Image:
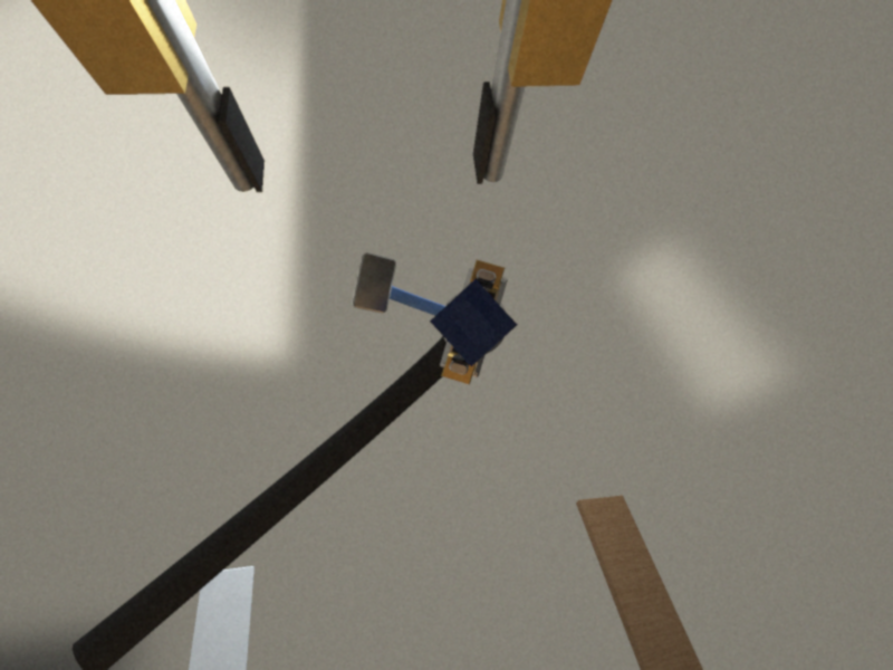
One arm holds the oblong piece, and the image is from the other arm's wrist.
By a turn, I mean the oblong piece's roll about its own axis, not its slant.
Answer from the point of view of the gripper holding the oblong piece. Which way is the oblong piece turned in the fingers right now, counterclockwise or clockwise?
counterclockwise
